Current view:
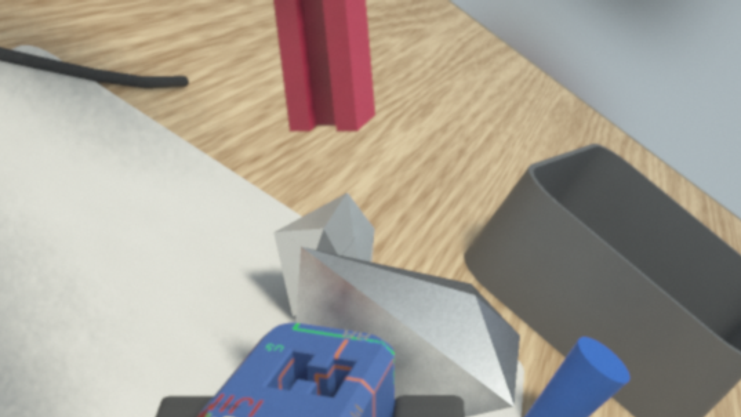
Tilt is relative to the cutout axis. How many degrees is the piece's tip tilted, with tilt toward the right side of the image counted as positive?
4°
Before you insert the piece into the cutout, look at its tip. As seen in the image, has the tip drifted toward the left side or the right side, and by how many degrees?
The right side, 4 degrees
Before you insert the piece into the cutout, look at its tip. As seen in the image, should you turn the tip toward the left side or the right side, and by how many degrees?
The left side, 4 degrees
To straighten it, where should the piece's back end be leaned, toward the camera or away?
It should be leaned toward the camera.
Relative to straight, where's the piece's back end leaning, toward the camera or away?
It's leaning away from the camera.
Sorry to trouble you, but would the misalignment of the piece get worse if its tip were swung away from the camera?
No
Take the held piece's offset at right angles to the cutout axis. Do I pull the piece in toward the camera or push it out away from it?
Pull it in toward the camera, 11.3 mm.
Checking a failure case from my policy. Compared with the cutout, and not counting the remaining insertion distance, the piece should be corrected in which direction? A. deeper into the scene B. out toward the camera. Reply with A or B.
B
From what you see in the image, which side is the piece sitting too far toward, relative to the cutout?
The right
